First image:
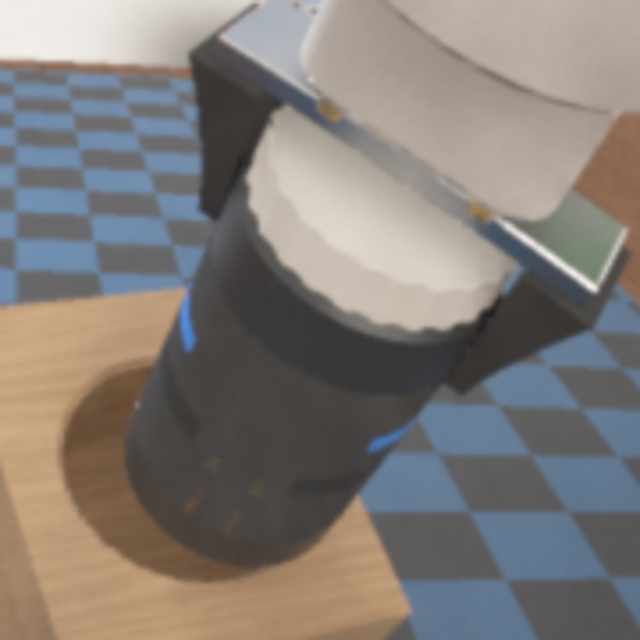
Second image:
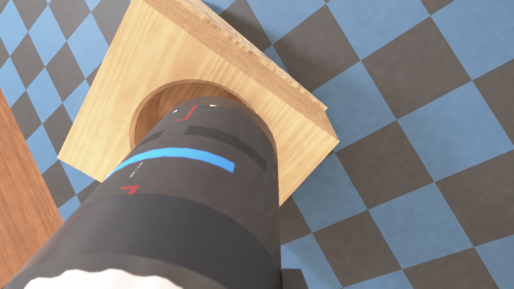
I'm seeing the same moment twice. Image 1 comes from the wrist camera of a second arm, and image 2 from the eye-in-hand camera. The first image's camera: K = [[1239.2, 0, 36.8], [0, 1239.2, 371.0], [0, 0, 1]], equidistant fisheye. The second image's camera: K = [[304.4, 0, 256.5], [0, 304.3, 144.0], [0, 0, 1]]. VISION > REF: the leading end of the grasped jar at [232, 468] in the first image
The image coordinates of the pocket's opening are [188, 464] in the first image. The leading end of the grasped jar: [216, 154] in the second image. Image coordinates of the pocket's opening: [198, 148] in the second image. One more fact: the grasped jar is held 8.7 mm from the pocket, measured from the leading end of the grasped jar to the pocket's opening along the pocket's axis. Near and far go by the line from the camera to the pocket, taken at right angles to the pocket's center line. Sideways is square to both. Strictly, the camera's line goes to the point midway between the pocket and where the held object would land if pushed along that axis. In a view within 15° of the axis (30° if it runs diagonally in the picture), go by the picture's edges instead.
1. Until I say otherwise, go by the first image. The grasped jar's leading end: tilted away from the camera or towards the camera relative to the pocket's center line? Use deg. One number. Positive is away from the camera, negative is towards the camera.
+1
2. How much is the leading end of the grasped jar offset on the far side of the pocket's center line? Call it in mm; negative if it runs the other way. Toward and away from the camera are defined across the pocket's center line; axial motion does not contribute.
-0.4
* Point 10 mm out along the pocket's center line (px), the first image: [199, 444]
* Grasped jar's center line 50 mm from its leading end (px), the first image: [299, 357]
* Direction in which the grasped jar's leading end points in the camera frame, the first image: [-0.19, 0.58, 0.79]
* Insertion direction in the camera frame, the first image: [-0.20, 0.59, 0.78]
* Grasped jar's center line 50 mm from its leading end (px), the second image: [191, 220]
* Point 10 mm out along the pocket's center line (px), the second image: [194, 157]
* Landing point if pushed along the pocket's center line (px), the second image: [218, 147]
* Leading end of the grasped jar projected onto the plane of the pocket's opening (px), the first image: [222, 485]
